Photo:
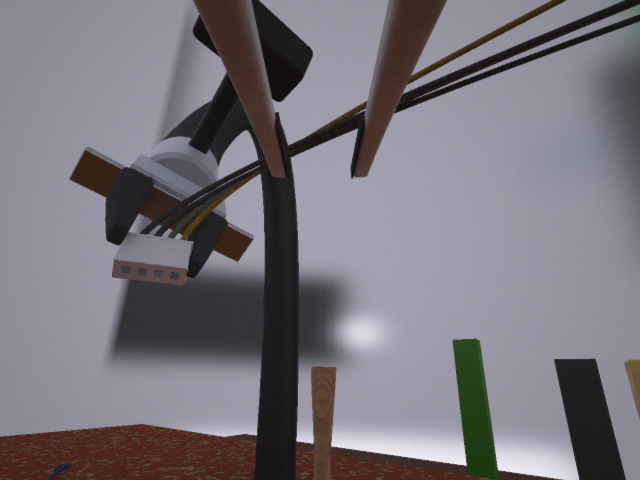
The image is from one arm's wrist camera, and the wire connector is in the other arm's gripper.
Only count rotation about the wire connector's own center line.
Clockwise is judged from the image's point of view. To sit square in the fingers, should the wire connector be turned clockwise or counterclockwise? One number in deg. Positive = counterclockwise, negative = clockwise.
-20
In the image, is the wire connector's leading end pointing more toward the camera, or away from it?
Toward
